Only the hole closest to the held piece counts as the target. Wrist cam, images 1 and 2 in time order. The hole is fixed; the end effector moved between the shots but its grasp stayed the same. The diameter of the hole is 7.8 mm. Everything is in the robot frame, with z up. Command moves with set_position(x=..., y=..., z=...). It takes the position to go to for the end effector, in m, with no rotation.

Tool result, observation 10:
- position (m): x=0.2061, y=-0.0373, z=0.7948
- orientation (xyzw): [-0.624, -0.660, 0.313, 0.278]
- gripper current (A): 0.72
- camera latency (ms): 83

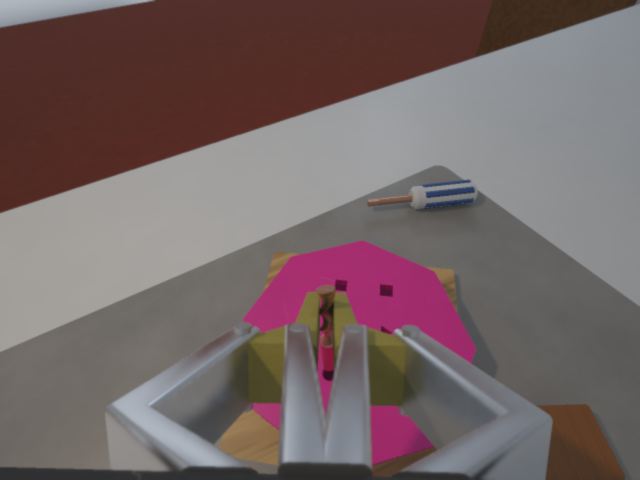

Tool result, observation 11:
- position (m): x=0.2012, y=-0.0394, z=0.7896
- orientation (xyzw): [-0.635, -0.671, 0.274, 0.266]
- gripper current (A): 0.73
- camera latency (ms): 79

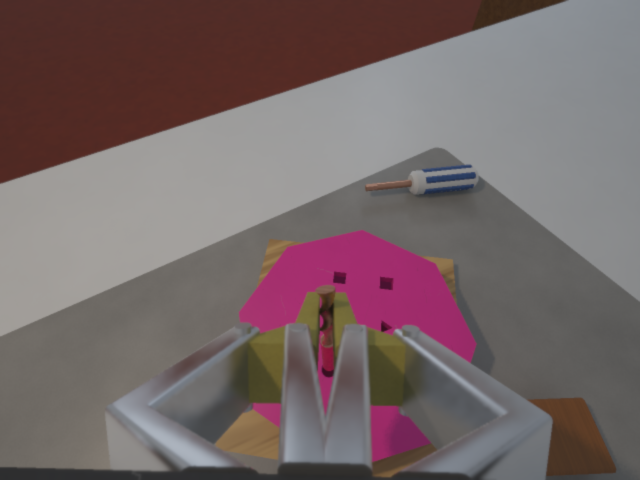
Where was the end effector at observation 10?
x=0.2061, y=-0.0373, z=0.7948
